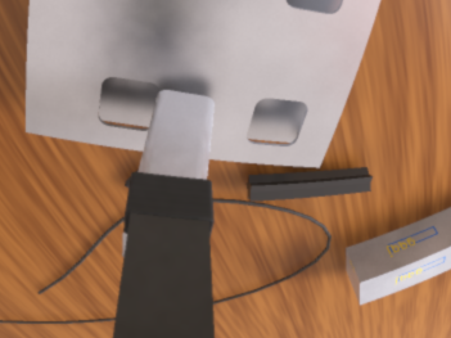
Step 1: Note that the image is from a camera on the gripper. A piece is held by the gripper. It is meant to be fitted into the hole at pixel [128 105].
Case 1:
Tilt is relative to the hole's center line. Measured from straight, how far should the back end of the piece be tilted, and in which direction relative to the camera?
13°, toward the camera

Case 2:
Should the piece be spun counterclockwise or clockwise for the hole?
Clockwise

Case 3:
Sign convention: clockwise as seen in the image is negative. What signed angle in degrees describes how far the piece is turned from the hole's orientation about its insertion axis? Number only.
3

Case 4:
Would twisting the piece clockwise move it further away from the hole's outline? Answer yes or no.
No

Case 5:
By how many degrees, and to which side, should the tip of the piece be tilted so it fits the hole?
8° to the left

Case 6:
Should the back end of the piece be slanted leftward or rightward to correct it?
It should be slanted rightward.

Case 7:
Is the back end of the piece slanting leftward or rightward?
It slants leftward.

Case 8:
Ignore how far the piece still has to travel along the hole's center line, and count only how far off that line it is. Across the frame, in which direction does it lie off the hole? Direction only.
right

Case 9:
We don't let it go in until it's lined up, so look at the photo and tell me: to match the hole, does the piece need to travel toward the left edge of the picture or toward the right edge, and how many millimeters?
Toward the left edge, 22 mm
